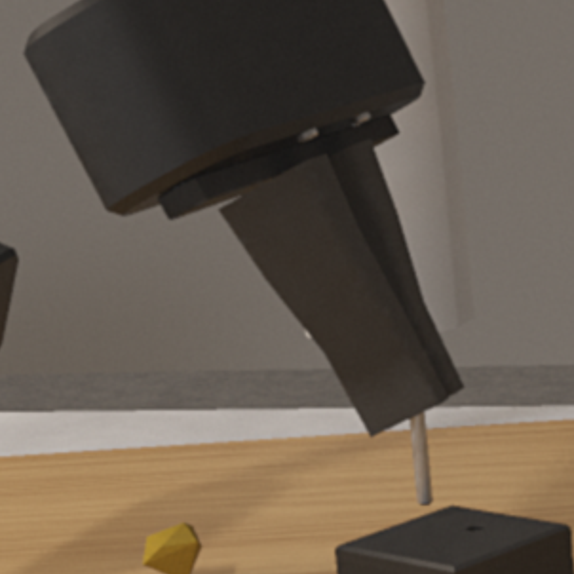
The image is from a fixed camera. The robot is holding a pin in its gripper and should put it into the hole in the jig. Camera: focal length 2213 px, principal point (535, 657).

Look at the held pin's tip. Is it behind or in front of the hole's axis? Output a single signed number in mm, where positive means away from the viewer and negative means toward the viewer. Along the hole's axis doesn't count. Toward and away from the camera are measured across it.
11.7

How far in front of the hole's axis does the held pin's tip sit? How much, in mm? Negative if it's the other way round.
-11.7

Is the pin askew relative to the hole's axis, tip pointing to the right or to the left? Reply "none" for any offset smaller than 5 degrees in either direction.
none

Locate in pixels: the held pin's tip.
(425, 504)

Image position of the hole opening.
(475, 527)

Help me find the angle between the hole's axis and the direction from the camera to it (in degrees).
74

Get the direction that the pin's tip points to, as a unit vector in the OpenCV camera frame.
[0.07, 0.94, 0.33]

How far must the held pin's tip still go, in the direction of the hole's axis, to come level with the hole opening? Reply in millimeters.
4.1 mm

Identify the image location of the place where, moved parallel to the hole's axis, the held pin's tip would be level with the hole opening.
(426, 519)

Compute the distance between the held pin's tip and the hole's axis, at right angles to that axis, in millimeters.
16.9
